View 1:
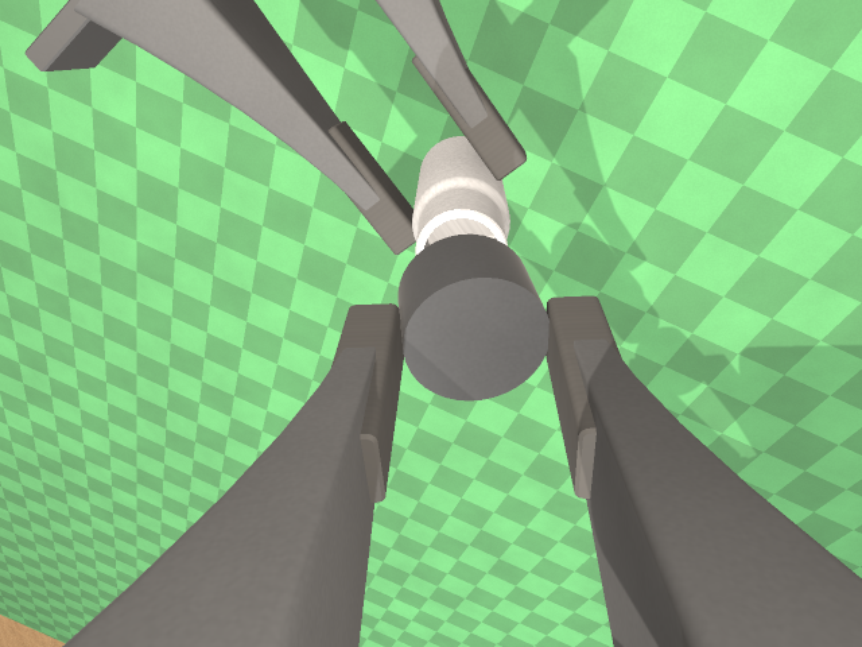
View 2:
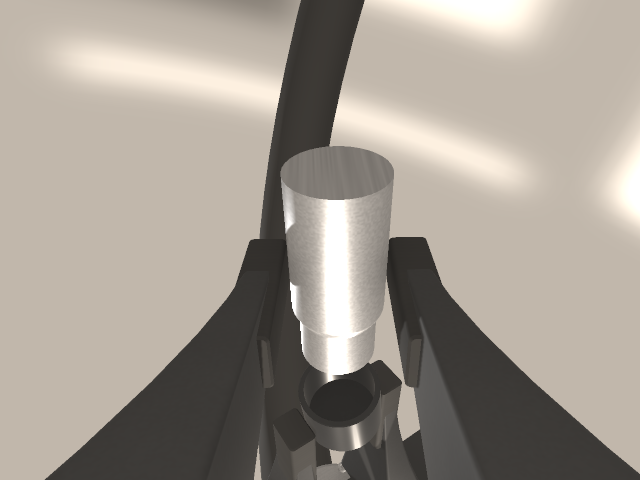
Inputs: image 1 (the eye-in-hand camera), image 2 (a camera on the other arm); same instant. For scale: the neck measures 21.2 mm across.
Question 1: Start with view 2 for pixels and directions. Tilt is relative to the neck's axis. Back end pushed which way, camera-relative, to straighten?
Toward the camera.
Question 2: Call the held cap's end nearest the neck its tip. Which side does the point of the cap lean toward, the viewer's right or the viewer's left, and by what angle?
The viewer's left, 4°
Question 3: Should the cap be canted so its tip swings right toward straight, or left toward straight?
Right
